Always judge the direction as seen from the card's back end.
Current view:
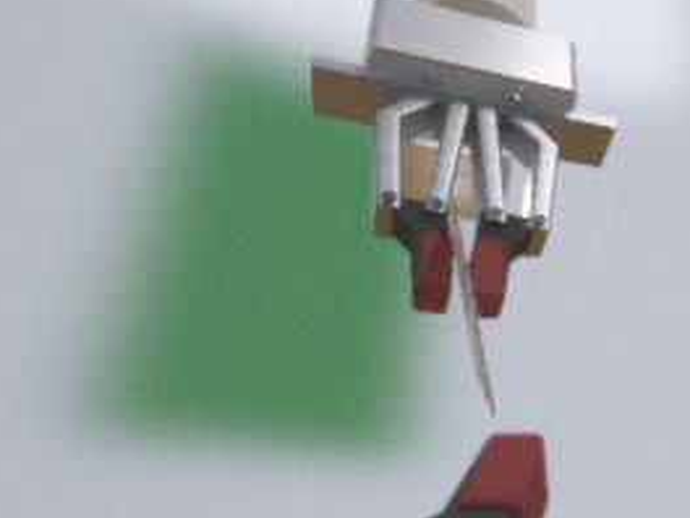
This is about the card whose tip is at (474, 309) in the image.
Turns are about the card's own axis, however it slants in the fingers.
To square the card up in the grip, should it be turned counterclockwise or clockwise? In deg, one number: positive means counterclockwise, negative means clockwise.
17
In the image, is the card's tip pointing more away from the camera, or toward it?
Toward
